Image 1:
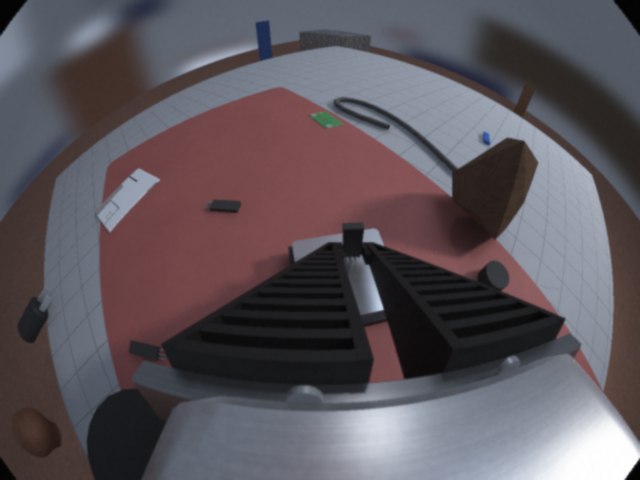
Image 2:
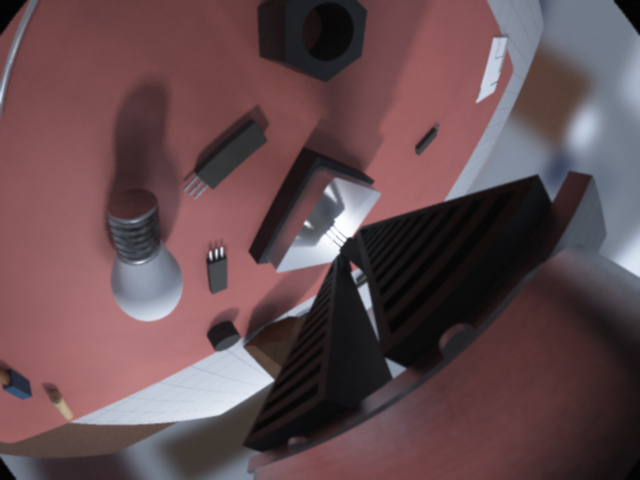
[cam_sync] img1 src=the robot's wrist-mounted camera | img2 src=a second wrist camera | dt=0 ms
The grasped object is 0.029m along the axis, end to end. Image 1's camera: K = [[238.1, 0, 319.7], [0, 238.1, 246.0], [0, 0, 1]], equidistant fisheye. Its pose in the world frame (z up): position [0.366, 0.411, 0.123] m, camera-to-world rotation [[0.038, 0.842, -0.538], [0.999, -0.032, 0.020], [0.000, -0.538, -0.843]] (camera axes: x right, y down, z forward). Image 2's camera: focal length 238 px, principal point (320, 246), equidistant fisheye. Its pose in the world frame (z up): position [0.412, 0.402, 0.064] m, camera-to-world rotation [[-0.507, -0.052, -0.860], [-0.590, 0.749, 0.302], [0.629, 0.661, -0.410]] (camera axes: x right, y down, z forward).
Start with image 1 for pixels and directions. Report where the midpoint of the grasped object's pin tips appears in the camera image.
(350, 260)

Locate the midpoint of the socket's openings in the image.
(354, 257)

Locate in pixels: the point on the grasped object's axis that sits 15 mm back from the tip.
(352, 244)

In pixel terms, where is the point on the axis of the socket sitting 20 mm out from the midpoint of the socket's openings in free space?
(359, 235)

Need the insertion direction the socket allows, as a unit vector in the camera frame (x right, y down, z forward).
[0.00, 0.54, 0.84]

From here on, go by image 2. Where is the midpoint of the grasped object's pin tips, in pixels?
(336, 236)

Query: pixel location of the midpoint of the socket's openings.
(334, 239)

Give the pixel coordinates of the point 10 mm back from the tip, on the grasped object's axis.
(350, 248)

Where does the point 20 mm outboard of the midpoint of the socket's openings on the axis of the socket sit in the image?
(362, 266)

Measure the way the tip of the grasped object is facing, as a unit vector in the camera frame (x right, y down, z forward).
[-0.67, -0.60, 0.44]

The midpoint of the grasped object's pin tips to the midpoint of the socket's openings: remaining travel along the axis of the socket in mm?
0 mm

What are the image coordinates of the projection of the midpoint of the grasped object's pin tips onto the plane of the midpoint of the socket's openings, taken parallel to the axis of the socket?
(335, 235)

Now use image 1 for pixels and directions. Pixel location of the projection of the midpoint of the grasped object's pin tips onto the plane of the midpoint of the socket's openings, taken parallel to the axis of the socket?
(350, 260)

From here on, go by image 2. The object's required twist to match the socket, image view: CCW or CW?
CCW

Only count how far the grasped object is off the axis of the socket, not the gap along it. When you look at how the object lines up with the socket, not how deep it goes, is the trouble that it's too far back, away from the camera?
No

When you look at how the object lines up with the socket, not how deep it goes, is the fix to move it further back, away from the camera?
Yes

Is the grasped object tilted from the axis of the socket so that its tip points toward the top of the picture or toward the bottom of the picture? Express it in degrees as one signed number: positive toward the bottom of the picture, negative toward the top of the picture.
4

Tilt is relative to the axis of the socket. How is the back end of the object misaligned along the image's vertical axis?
Tilted up

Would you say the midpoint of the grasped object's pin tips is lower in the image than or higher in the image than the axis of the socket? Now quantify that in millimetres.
2 mm higher
